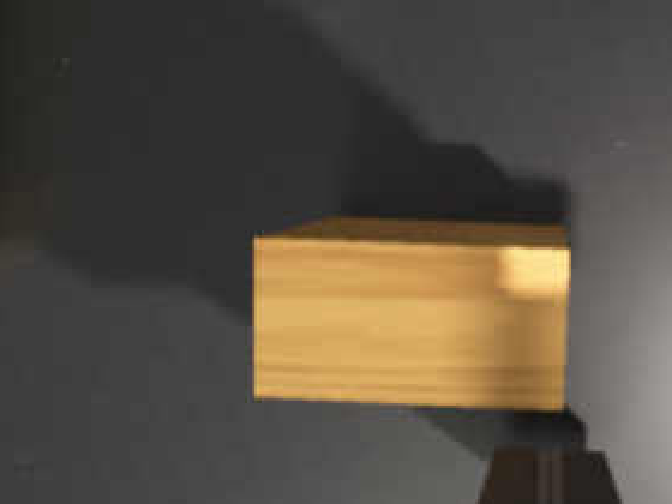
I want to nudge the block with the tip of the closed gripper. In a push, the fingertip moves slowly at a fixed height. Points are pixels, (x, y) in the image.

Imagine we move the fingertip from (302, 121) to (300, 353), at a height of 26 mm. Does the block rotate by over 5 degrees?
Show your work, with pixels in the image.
In the image, it goes mostly down.
The center of mass is at (430, 299). Projected to the push's height, it's at (421, 310).
The push's line passes left of the center of mass.
Pushing down, left of the center of mass, turns it counterclockwise.
Answer: Yes.
